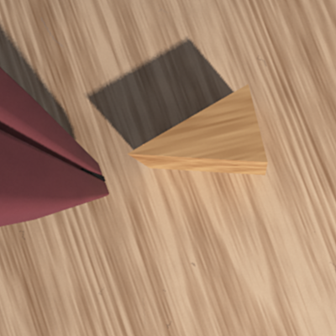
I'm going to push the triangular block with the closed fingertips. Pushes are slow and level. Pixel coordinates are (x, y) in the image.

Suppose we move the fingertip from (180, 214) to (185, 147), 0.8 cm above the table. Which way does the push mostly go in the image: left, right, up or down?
up

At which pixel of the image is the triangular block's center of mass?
(218, 142)

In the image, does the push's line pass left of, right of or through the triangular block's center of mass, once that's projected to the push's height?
Left of it

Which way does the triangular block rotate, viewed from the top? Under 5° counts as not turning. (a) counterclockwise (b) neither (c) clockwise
c
